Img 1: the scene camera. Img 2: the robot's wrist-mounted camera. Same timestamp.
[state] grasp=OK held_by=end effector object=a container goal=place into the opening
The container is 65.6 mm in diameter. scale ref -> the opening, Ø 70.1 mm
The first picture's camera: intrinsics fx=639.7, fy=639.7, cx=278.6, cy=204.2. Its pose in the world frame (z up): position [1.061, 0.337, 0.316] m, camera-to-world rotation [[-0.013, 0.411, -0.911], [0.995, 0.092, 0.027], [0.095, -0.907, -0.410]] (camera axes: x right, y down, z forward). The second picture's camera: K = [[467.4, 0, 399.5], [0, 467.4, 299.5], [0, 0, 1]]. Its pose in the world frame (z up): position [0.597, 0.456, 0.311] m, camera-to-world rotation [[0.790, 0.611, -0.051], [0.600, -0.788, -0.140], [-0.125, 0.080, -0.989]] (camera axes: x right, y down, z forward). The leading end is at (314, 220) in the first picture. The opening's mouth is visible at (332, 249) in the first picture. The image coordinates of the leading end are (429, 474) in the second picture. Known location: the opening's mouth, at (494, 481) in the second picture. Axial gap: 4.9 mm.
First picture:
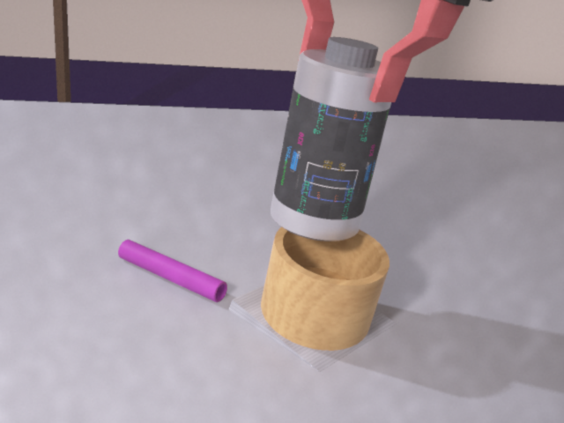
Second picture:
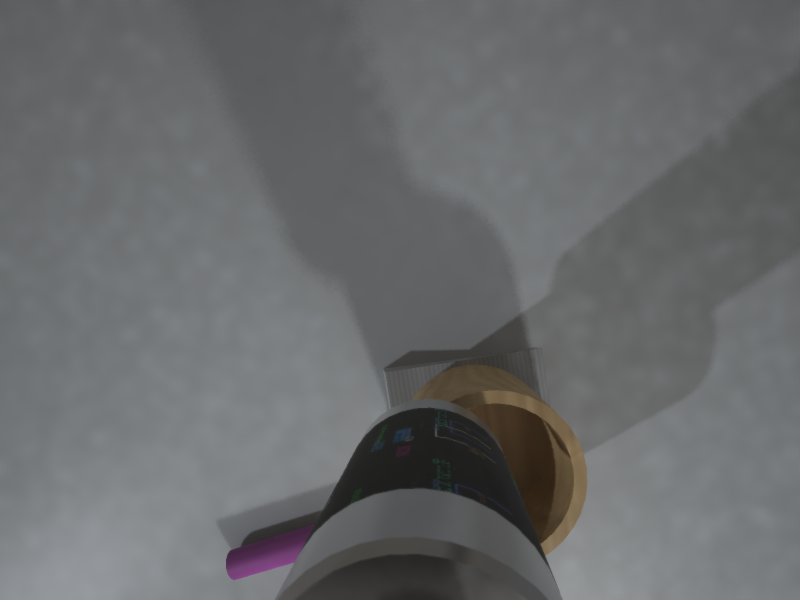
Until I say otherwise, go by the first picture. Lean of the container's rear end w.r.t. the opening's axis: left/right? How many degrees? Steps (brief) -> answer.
Leading end at (314, 220)
50 mm back along its center line: (328, 156)
If it were straight, that would be at (329, 159)
The difference has a component of 1.6 px left
At about 1.45 px/mm, that's 1.6 / 1.45 = 1.1 mm
Its rear end leans asin(1.1 / 50) = 1° that way, so its leading end points right
=> Left, 1°
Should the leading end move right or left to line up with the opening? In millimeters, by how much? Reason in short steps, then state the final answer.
Leading end at (314, 220), opening at (332, 249)
Gap along the axis ≈ 4.9 mm
Pushed straight in, it lands at (312, 226)
Its miss has a component of 24.2 px left
Scale that way ≈ 1.41 px/mm
Offset = 24.2 / 1.41 = 17.2 mm
=> Right, 17.2 mm
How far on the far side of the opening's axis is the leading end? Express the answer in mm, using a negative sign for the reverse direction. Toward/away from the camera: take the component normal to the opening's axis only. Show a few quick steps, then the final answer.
The first picture: leading end at (314, 220), opening at (332, 249)
The second picture: leading end at (429, 474), opening at (494, 481)
Let g be the gap along the axis, d the offset away from the first picture's camera, and s the offset to the right in the first picture
s ≈ -17.2 mm
In the first picture it looks 16.5 mm out along the axis: 0.85 g + 0.52 d + 0.01 s = 16.5
In the second picture it looks -12.6 mm out along the axis: 0.45 g - 0.84 d - 0.3 s = -12.6
Solving: g = 5.0 mm, d = 23.8 mm
=> +23.8
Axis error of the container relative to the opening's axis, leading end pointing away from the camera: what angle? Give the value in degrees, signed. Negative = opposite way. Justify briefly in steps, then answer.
If it were straight, the container would be seen about 61° from end-on
It's seen about 66° from end-on
Its rear end leans 66 - 61 = 5° farther from the camera, so its leading end points closer to the camera
=> -5
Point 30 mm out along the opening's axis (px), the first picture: (341, 212)
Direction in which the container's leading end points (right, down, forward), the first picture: [-0.17, 0.90, 0.40]
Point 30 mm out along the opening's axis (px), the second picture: (509, 517)
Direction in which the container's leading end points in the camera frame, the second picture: [0.08, -0.01, 1.00]
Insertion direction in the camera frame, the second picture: [0.01, -0.06, 1.00]
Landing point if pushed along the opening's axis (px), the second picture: (428, 469)
